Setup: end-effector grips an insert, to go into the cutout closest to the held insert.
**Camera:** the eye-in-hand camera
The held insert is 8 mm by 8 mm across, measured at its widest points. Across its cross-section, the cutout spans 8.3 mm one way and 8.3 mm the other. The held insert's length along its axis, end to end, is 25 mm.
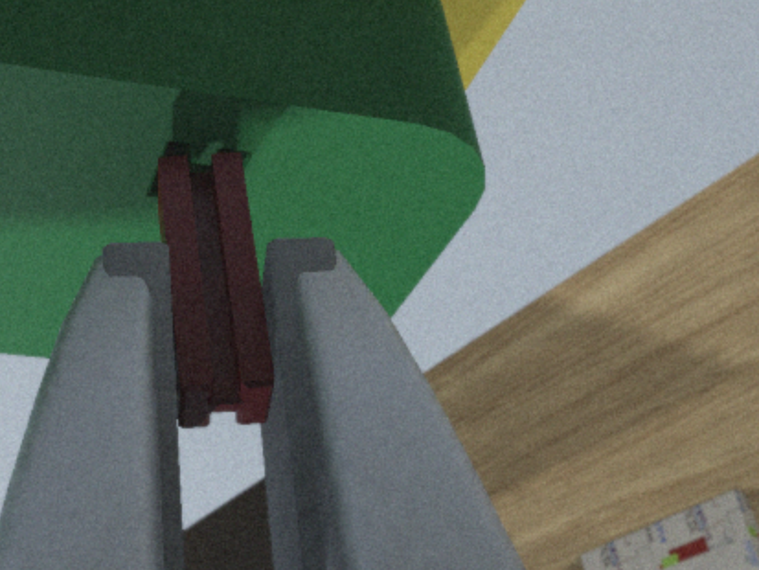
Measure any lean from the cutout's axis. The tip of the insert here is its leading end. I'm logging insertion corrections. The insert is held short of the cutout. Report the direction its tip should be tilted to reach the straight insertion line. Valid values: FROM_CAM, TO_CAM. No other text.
FROM_CAM

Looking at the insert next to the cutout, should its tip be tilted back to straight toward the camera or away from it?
Its tip should be tilted back away from the camera.

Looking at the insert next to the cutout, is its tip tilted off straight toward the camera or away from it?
Its tip is tilted off toward the camera.

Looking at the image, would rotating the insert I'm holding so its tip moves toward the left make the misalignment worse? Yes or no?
Yes

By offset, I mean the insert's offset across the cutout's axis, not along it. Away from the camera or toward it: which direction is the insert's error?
Toward the camera.

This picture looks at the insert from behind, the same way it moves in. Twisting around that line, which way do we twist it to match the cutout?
Clockwise.

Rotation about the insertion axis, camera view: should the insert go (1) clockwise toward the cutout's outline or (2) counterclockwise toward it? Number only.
1
